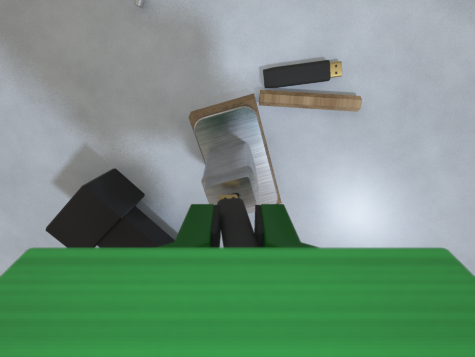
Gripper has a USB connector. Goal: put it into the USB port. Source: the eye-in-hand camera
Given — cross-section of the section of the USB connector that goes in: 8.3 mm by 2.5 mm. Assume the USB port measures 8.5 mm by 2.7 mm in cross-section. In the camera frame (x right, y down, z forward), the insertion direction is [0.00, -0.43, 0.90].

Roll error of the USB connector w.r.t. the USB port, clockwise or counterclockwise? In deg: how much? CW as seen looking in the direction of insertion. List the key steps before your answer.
Across its tip, its midline runs from [219, 197] to [237, 196]
Matched to the USB port, that would run from [219, 199] to [237, 194]
So it's rolled about 16° clockwise
Answer: 16° clockwise
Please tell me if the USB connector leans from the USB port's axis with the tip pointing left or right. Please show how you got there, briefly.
Tip at [228, 197]
30 mm back along its center line: [238, 235]
If it were straight, that would be at [226, 238]
The difference has a component of 11.8 px right
At about 2.82 px/mm, that's 11.8 / 2.82 = 4.2 mm
Its back end leans asin(4.2 / 30) = 8° that way, so its tip points left
Answer: Left
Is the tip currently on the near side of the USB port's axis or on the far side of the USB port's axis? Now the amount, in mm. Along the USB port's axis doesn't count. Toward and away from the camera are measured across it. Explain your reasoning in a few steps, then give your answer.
Tip at [228, 197], USB port at [230, 196]
Gap along the axis ≈ 5.3 mm
Pushed straight in, it lands at [228, 191]
Its miss has a component of 5.3 px to the near side
Scale that way ≈ 1.88 px/mm
Offset = 5.3 / 1.88 = 2.8 mm
Answer: 2.8 mm to the near side
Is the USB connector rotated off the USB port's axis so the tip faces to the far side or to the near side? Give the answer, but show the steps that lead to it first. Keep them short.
Tip at [228, 197]
30 mm back along its center line: [238, 235]
If it were straight, that would be at [226, 238]
The difference has a component of 3.1 px to the near side
At about 2.3 px/mm, that's 3.1 / 2.3 = 1.3 mm
Its back end leans asin(1.3 / 30) = 2° that way, so its tip points to the far side
Answer: Far side
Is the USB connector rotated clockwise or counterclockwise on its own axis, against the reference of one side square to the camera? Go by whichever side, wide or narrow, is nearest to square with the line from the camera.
Clockwise
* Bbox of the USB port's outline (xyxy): [221, 193, 239, 200]
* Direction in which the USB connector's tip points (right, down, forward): [-0.14, -0.39, 0.91]
